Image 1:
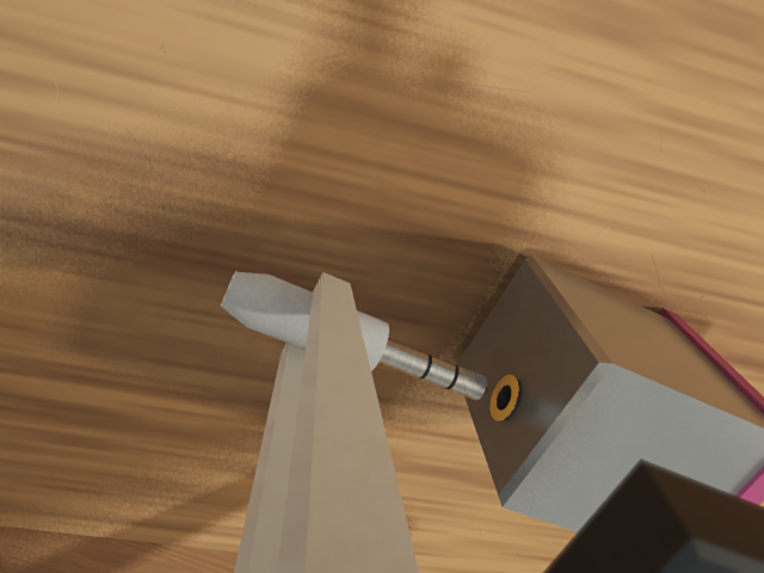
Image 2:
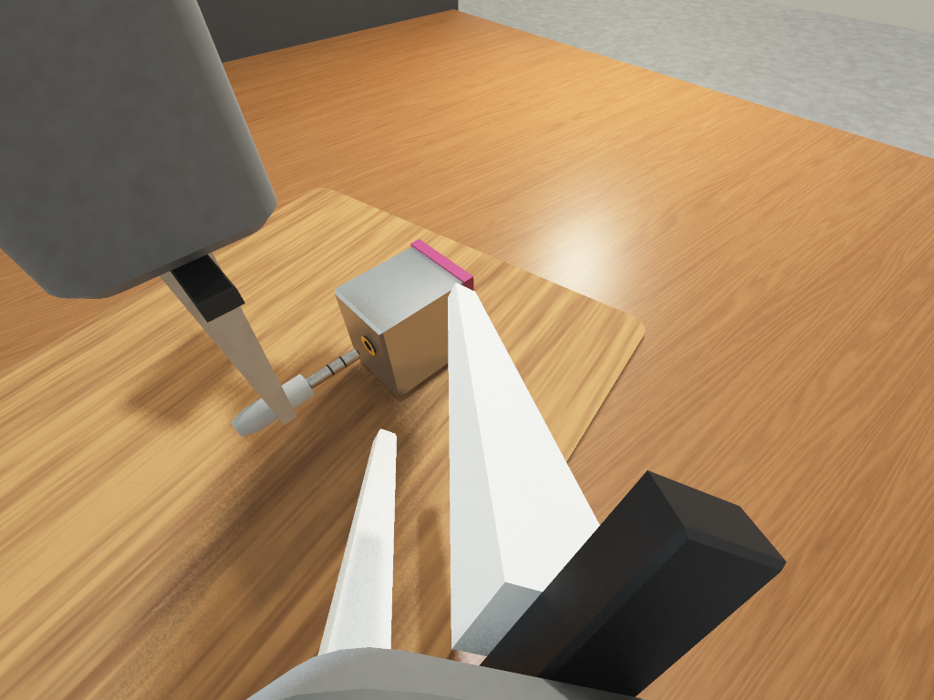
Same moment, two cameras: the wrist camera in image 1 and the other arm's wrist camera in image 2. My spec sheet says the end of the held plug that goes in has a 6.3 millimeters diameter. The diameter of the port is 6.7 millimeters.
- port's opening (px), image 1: (503, 397)
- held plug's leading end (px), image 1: (482, 389)
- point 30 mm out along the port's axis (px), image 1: (399, 357)
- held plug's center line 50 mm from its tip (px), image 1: (298, 316)
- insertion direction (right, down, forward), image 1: [0.89, 0.37, 0.28]
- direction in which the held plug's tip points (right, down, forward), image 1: [0.88, 0.38, 0.27]
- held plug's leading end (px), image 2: (358, 352)
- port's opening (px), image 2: (368, 346)
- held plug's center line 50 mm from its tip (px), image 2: (270, 408)
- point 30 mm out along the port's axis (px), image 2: (318, 377)
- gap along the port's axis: 6 mm
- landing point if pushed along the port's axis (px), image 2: (368, 346)
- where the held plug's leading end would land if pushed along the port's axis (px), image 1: (503, 397)
